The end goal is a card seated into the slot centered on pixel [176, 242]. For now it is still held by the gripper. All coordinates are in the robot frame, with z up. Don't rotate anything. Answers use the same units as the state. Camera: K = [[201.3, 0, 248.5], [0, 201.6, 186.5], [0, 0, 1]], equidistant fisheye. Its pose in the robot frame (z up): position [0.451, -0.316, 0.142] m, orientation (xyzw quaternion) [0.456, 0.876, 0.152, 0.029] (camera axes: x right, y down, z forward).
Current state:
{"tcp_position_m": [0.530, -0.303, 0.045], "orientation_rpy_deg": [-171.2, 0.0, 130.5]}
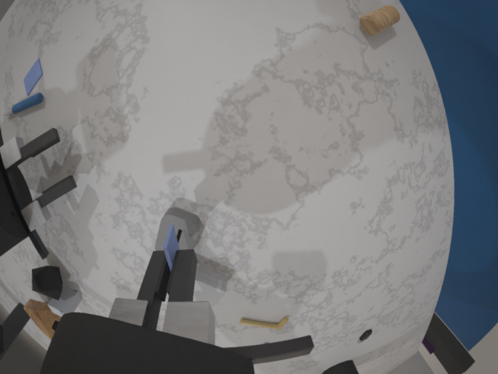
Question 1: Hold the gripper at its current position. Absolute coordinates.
[0.530, -0.303, 0.045]
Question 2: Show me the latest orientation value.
[-171.2, 0.0, 130.5]
